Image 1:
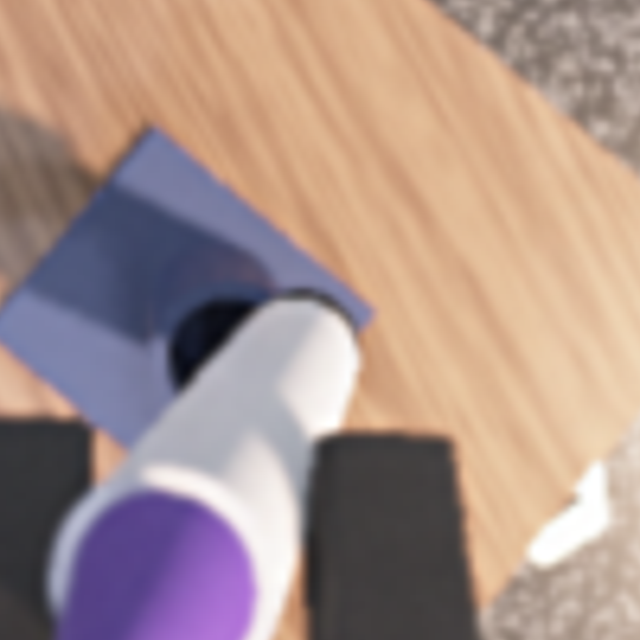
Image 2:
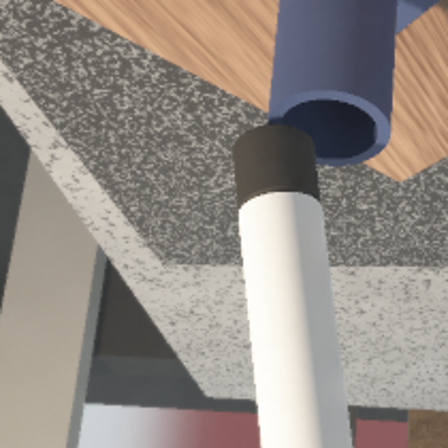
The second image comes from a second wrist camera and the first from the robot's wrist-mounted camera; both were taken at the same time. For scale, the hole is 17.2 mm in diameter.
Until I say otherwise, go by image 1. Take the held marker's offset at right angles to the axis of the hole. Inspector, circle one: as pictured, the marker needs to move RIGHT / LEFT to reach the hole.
Left
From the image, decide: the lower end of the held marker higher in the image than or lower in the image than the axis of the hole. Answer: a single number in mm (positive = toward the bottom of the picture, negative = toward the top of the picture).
-2.6
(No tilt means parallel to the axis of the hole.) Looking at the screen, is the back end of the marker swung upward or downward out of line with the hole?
upward
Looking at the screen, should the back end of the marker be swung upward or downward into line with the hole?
downward
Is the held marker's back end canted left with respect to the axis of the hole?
Yes
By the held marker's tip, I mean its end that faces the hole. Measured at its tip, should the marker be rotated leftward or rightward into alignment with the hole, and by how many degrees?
Leftward, 10°
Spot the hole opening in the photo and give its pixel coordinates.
(229, 361)
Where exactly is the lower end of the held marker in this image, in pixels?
(305, 342)
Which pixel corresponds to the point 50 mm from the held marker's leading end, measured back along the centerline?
(262, 416)
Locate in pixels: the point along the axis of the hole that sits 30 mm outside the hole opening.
(241, 411)
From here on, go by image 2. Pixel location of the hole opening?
(329, 131)
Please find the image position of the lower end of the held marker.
(272, 145)
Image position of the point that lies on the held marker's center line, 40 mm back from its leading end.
(297, 359)
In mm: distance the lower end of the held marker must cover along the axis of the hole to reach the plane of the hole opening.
1.5 mm
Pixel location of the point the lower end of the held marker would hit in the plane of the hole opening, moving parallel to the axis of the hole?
(273, 137)
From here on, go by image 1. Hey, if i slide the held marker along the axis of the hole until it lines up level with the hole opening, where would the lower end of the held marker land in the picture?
(304, 340)
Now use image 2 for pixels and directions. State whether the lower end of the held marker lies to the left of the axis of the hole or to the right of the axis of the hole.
Left
